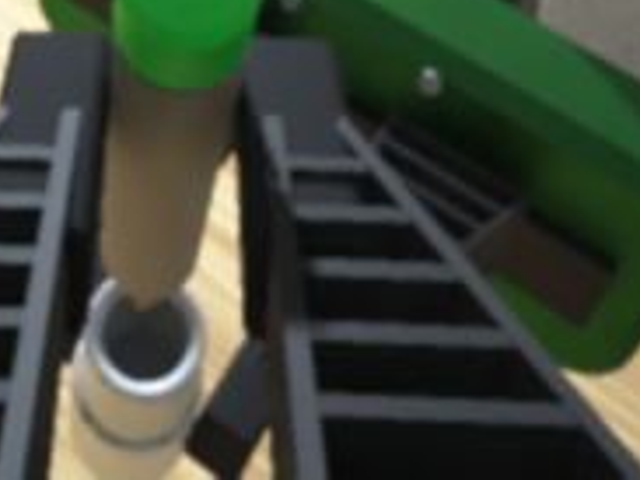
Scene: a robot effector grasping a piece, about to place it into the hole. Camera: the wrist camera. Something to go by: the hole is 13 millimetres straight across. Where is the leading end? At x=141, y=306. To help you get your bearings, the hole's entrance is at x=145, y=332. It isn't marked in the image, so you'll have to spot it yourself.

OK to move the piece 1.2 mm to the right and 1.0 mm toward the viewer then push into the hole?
No. Swing the piece's rear end 3 deg away from the viewer, pivoting on its leading end. Then make that move, and guide it straight in.
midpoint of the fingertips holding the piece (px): x=172, y=77
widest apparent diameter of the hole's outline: 96 px
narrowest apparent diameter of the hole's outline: 88 px
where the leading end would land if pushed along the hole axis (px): x=139, y=323
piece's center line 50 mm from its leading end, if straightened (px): x=166, y=164
